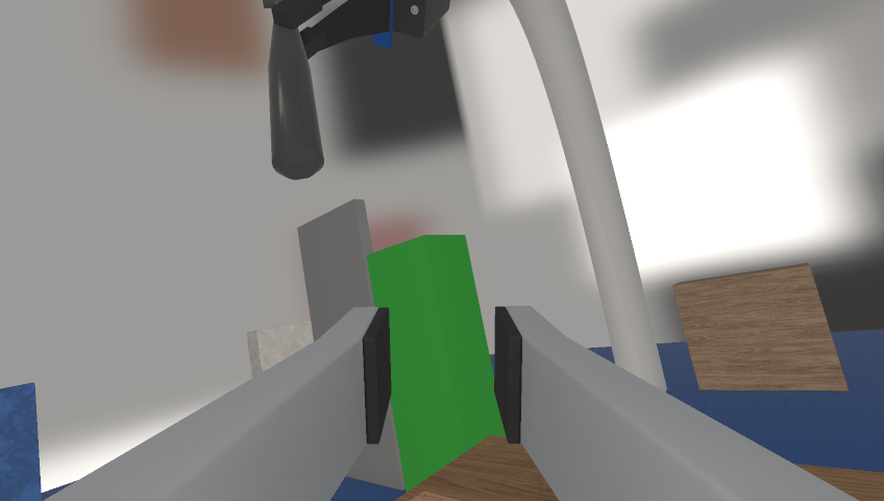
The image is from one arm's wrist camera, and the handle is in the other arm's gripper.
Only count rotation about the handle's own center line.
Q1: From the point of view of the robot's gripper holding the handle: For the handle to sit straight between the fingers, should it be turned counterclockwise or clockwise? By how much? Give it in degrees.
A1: Counterclockwise, 6°

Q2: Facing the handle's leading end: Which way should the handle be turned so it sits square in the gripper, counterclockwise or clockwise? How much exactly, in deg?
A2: Clockwise, 6°

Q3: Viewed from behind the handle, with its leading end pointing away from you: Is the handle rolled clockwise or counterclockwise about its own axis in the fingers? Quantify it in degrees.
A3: Clockwise, 6°

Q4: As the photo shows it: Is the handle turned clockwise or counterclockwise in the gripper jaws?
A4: Counterclockwise
